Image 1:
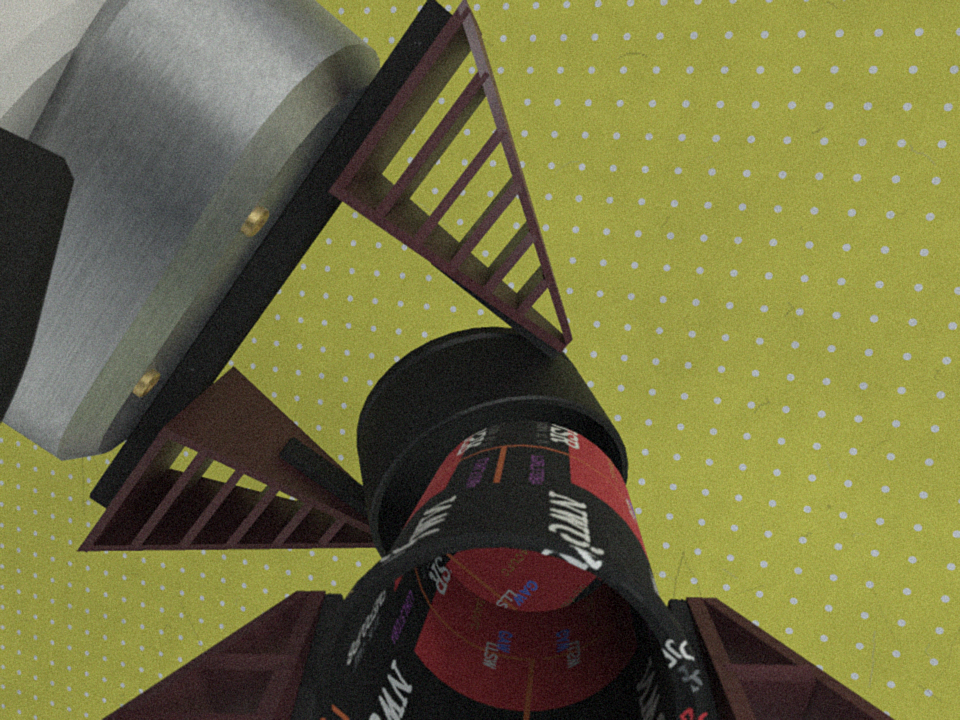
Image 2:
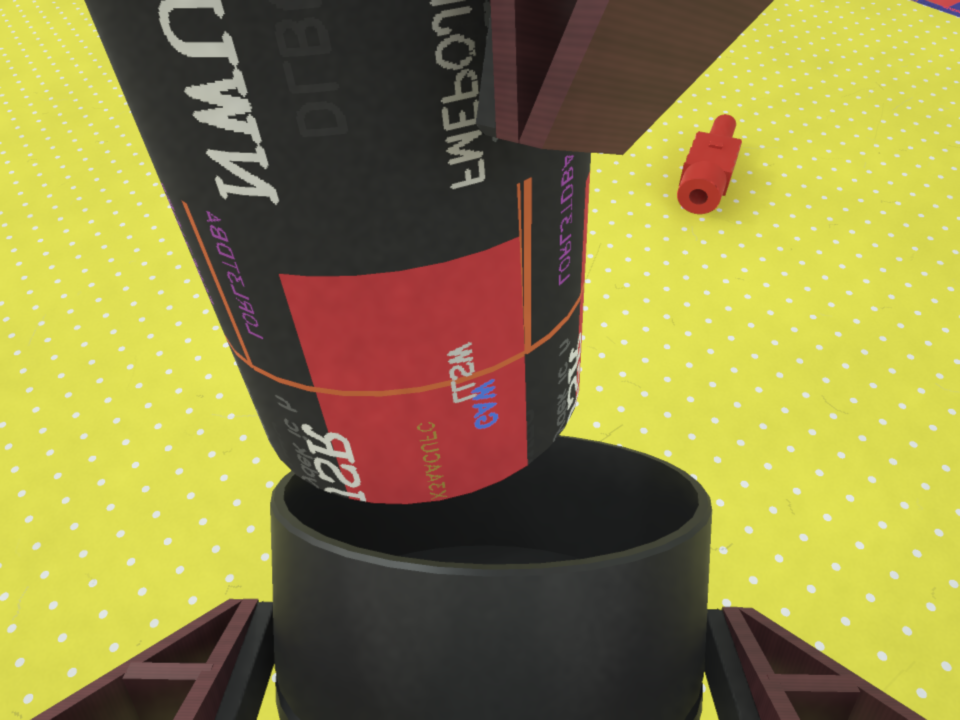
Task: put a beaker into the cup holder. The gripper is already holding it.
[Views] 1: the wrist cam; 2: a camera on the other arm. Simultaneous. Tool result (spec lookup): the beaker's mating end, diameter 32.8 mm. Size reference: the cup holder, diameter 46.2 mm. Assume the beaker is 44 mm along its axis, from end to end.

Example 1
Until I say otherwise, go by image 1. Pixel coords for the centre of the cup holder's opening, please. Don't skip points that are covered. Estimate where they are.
(504, 505)
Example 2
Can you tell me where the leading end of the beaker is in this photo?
(528, 519)
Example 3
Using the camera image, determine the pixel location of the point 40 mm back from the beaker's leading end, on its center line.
(507, 687)
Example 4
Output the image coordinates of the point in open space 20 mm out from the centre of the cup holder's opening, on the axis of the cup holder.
(540, 596)
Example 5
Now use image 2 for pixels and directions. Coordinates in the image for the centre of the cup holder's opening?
(490, 478)
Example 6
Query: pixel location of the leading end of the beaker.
(421, 379)
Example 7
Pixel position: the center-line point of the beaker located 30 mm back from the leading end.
(372, 87)
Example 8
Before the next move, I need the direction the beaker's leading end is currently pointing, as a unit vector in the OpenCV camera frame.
[0.08, 0.79, 0.61]
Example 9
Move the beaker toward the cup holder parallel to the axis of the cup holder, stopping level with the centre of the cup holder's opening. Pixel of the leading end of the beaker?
(422, 495)
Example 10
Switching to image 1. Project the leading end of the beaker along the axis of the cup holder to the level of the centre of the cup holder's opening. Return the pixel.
(505, 466)
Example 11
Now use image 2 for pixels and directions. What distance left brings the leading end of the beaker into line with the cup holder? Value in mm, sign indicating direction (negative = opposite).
-7.6
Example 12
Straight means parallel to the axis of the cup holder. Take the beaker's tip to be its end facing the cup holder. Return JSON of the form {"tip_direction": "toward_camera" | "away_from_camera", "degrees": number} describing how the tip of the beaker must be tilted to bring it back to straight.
{"tip_direction": "toward_camera", "degrees": 31}
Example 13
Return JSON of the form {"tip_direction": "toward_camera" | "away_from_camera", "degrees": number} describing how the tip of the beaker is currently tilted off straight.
{"tip_direction": "away_from_camera", "degrees": 31}
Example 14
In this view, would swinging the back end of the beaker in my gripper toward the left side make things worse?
Yes
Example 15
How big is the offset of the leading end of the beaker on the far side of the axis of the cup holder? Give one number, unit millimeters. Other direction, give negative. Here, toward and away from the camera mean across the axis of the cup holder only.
-5.8
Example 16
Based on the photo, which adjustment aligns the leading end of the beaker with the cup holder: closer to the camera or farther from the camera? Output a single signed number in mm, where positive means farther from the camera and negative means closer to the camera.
5.8
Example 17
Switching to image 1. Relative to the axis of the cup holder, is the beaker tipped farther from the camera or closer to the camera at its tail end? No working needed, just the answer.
Closer
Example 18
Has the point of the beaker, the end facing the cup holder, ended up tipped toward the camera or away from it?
Away from it
